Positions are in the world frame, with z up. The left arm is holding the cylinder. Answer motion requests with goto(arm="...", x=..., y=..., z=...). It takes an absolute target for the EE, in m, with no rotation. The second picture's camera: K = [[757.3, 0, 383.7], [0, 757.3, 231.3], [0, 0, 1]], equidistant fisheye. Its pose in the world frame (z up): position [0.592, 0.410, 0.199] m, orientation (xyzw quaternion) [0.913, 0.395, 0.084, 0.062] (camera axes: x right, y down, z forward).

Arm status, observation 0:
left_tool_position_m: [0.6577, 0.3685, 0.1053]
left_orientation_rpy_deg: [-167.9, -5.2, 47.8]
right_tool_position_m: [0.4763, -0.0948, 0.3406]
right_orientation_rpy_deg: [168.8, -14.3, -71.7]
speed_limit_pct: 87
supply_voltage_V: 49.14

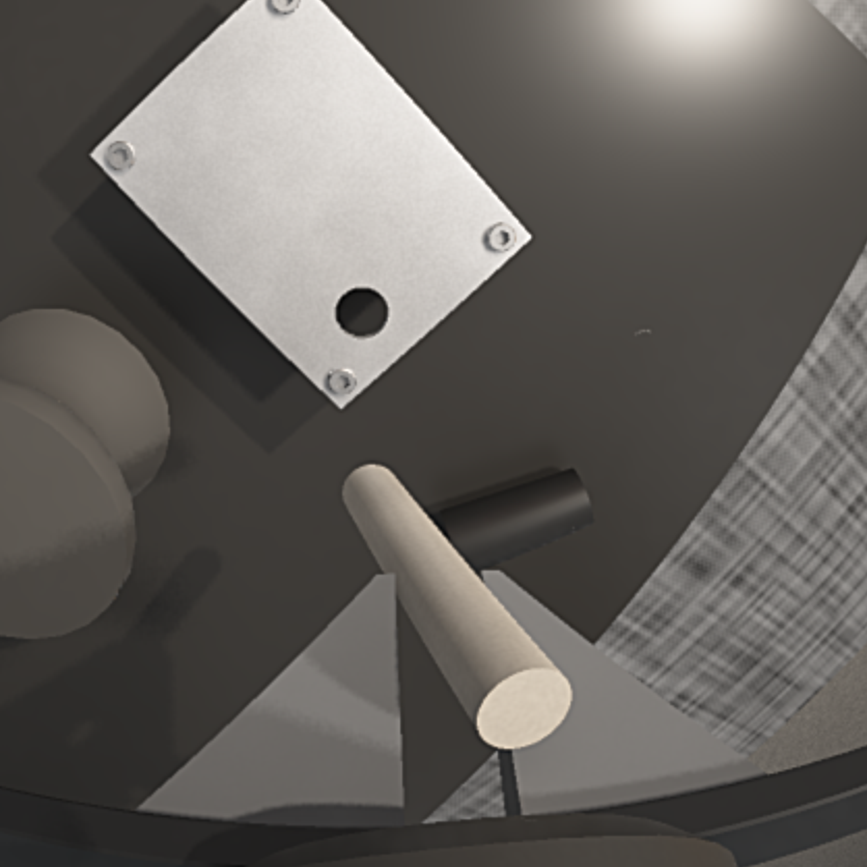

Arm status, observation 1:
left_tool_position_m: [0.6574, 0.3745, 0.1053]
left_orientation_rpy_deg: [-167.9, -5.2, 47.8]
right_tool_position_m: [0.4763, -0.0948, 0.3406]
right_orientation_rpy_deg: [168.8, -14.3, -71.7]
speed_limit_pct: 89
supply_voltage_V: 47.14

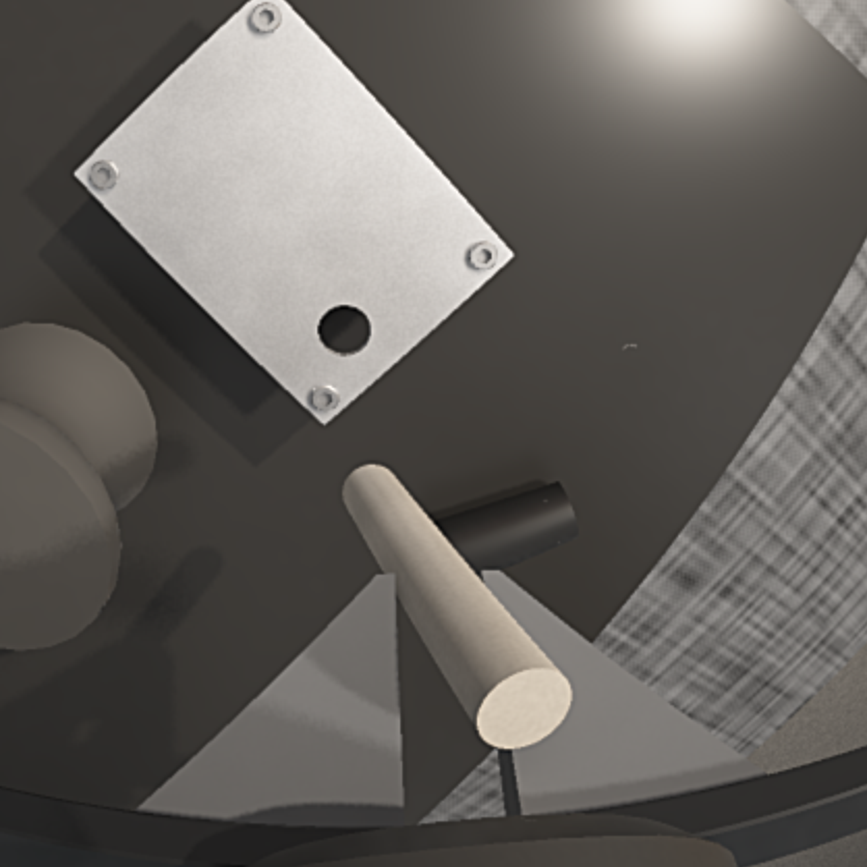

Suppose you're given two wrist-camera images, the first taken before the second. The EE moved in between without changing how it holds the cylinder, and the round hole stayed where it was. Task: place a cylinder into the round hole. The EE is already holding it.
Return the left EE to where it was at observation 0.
goto(arm="left", x=0.6577, y=0.3685, z=0.1053)
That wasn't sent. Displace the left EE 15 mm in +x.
goto(arm="left", x=0.6724, y=0.3745, z=0.1053)
